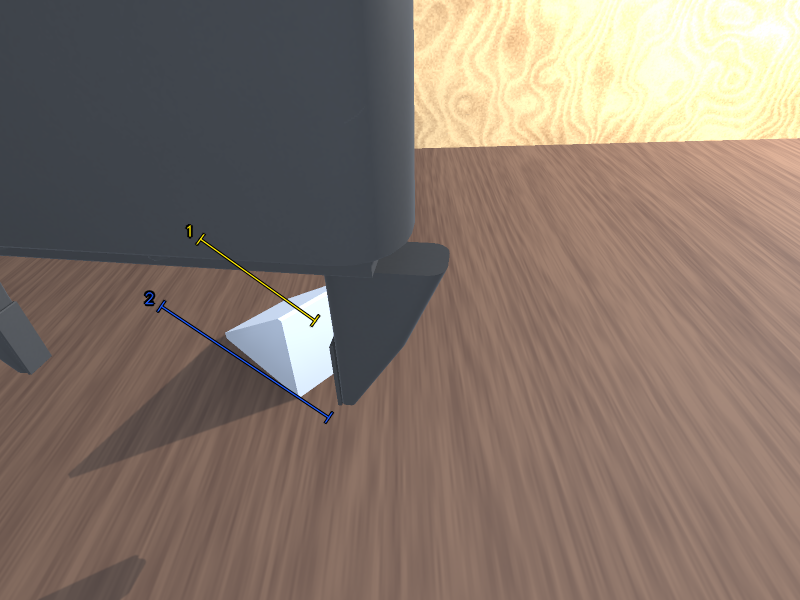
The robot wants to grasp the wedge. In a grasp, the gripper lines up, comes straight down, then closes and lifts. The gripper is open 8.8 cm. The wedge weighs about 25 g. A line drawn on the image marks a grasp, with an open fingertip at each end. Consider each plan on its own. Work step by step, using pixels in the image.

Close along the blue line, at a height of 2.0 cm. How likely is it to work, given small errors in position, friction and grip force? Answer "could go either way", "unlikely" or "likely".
Open fingertips: (161, 306) and (328, 417)
Way in: clear.
Between the pads: nothing. They close 0.6 cm to the side of it.
Answer: unlikely

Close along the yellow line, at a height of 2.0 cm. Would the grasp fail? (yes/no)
Open fingertips: (200, 239) and (315, 320)
Way in: a finger hits the wedge at (324, 292).
Answer: yes
